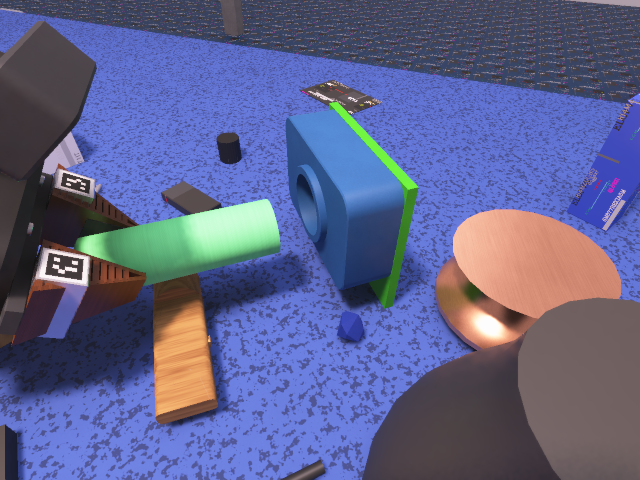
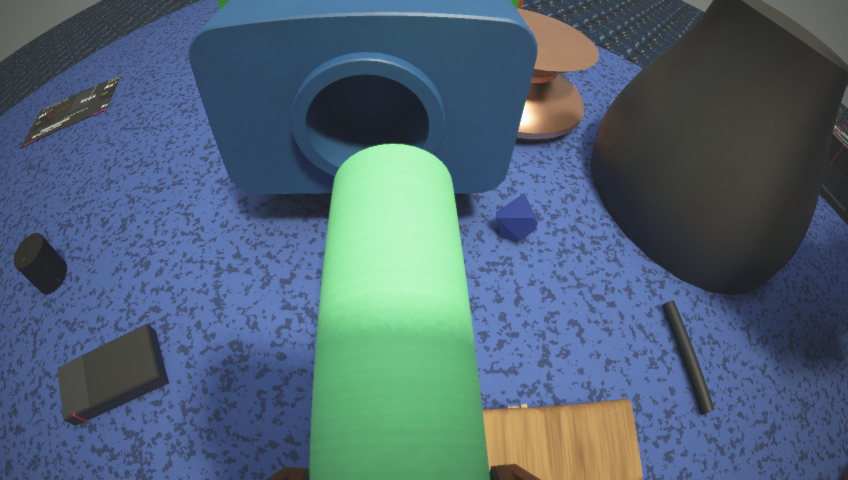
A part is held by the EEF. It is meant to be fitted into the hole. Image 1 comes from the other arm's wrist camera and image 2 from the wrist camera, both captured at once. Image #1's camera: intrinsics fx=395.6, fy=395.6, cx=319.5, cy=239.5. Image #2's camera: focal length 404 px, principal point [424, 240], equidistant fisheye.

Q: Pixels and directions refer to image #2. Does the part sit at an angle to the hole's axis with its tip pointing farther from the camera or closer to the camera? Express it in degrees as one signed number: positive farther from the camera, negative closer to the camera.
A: 1
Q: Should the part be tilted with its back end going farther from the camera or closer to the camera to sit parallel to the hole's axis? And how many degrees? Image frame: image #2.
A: farther, 1°
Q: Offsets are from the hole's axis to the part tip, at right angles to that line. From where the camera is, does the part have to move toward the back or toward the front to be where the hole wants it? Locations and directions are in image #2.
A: front
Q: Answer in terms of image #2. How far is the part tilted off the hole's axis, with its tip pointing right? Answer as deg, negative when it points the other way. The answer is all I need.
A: -1
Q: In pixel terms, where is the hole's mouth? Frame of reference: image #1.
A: [306, 205]
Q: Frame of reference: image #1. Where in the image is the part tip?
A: [272, 226]
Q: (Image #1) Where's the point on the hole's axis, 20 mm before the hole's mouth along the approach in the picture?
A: [272, 212]
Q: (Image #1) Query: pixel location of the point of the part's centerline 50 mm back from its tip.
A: [177, 247]
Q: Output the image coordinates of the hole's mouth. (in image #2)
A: [366, 128]
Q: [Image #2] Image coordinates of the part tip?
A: [392, 191]
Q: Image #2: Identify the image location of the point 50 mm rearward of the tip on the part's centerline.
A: [396, 388]
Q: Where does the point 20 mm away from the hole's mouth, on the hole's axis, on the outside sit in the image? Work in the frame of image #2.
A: [362, 176]
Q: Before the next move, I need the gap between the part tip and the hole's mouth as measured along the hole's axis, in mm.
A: 22.4 mm
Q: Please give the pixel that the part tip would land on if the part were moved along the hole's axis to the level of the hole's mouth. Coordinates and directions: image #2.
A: [393, 136]
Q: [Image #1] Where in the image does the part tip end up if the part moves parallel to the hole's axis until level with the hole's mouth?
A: [310, 217]
